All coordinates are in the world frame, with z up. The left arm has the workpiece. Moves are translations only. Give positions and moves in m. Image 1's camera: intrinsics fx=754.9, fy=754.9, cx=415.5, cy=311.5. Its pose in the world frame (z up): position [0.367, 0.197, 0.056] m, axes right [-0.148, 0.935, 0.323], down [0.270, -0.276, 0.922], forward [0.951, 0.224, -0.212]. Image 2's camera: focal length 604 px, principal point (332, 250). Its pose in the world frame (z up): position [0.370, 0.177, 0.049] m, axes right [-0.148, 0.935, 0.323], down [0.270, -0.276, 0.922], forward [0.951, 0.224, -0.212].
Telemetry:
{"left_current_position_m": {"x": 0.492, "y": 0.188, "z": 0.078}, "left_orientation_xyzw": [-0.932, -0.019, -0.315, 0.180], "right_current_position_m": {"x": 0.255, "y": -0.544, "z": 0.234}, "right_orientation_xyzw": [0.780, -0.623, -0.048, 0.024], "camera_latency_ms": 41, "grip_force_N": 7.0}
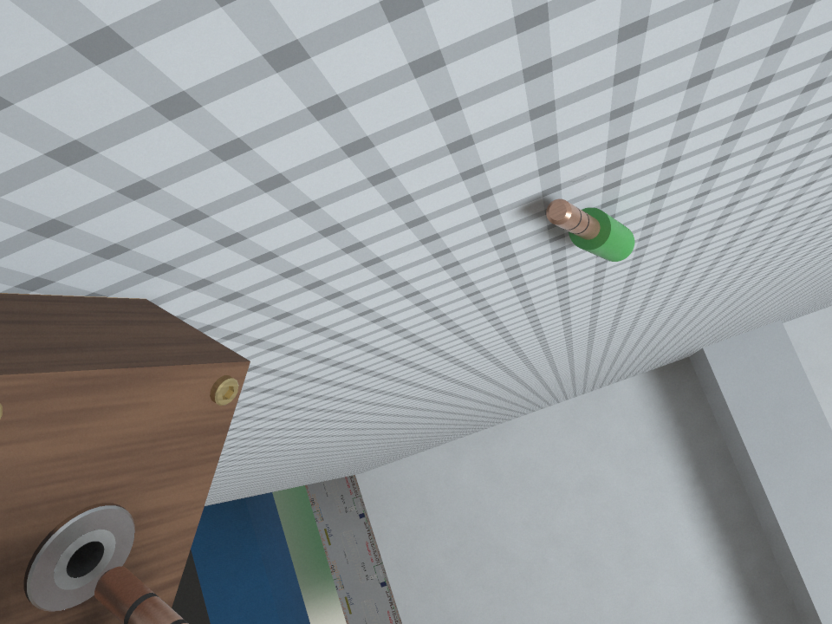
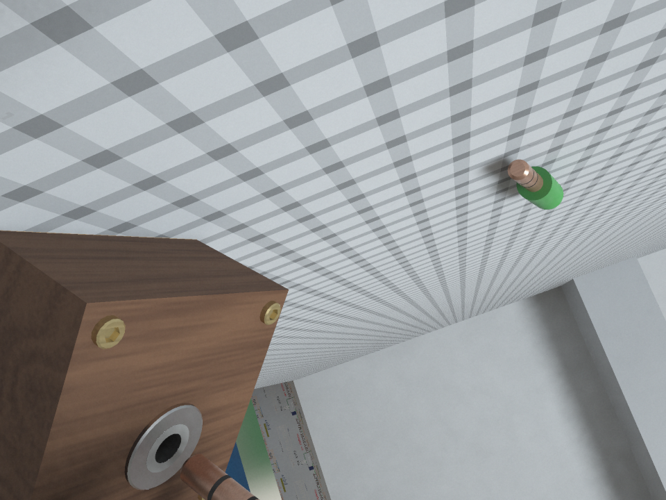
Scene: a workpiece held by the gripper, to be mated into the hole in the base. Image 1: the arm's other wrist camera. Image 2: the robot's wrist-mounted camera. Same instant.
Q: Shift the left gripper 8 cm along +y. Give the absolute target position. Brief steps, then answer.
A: Now at {"x": 0.492, "y": 0.188, "z": 0.078}
Move by {"x": 0.000, "y": 0.080, "z": 0.000}
x: 0.492 + 0.000 = 0.492
y: 0.188 + 0.080 = 0.268
z: 0.078 + 0.000 = 0.078
Answer: {"x": 0.492, "y": 0.268, "z": 0.078}

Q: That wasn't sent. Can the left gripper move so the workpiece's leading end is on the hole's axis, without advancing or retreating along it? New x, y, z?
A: {"x": 0.492, "y": 0.188, "z": 0.078}
